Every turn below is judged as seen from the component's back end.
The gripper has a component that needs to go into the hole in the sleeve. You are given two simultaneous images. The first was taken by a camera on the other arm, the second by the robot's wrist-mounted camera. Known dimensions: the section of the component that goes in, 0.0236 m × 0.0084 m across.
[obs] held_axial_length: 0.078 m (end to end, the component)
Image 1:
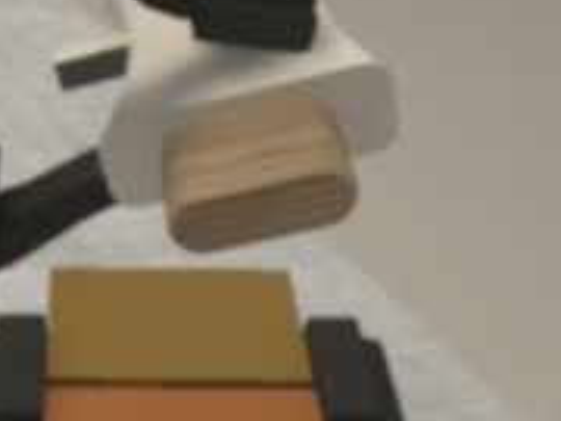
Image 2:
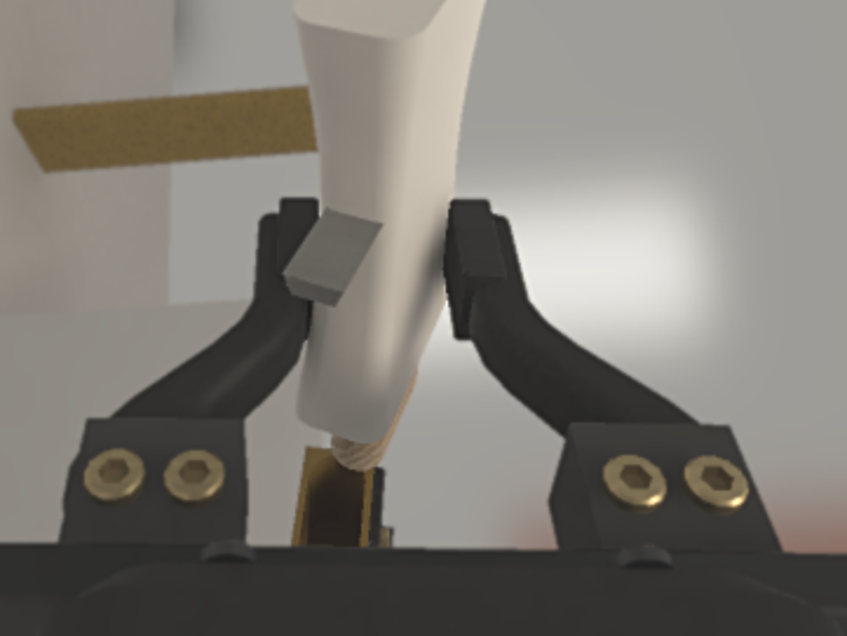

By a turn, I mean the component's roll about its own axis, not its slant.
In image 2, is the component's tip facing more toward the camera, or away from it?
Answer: away
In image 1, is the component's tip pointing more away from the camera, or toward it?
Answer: toward
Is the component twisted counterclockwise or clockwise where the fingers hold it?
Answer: clockwise
